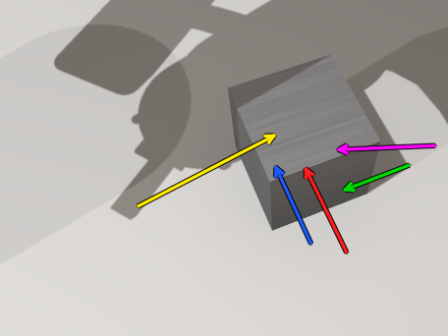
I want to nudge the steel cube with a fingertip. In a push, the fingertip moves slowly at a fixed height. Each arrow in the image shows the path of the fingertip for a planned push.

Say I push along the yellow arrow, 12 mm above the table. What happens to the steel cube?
It slides, and turns clockwise by about 50° (seen from above).
